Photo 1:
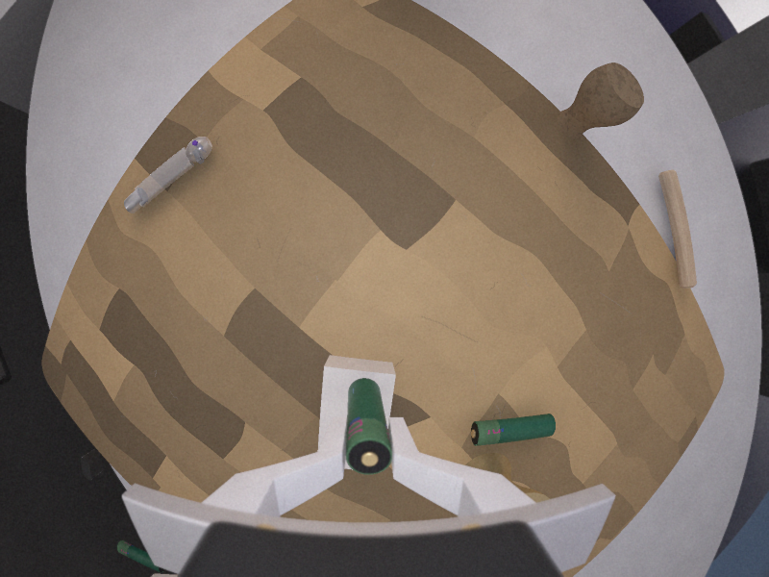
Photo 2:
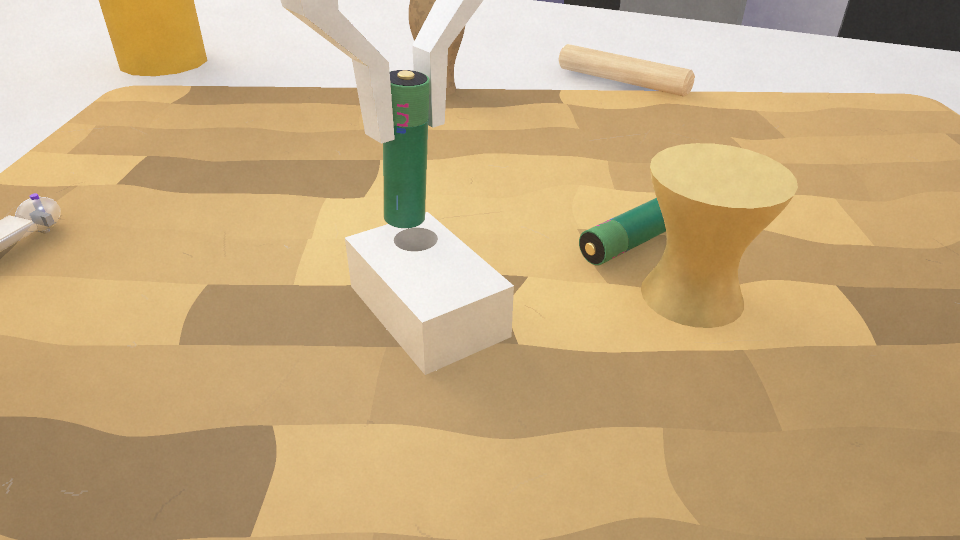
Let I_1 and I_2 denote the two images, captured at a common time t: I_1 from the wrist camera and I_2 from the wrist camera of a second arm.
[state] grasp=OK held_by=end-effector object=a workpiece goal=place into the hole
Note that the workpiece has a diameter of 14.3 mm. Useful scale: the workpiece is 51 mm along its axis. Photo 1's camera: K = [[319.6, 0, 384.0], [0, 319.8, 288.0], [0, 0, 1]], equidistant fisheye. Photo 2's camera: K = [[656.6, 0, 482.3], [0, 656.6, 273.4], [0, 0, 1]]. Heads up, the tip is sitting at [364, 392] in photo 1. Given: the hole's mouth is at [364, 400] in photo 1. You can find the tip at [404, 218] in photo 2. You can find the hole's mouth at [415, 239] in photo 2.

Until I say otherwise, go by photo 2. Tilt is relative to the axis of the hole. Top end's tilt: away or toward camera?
toward
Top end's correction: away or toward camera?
away
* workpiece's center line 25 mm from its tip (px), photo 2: [405, 152]
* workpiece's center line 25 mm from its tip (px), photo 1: [366, 419]
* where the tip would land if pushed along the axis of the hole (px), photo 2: [405, 232]
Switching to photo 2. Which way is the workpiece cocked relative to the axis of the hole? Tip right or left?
left
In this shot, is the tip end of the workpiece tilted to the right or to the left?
It's tilted to the left.
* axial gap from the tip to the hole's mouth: 5.7 mm
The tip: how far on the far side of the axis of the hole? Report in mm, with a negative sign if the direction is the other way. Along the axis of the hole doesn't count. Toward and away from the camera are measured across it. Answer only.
5.0
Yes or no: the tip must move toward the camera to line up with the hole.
yes
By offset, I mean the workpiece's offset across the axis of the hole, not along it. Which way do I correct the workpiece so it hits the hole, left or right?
right
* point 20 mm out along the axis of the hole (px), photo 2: [412, 187]
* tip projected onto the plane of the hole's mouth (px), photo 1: [364, 388]
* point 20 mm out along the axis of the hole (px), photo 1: [364, 418]
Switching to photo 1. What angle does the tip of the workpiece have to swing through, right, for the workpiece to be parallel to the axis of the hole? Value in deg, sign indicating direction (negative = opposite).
2
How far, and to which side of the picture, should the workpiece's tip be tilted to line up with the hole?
2° to the right
